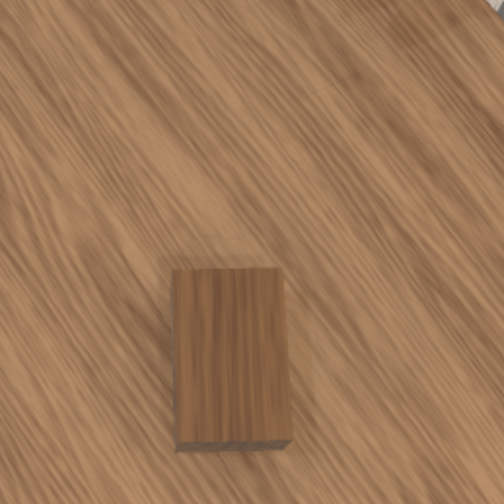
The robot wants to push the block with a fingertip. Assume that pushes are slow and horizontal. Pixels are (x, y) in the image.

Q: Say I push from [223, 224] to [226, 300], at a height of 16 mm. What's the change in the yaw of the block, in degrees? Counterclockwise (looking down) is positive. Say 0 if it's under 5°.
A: 0
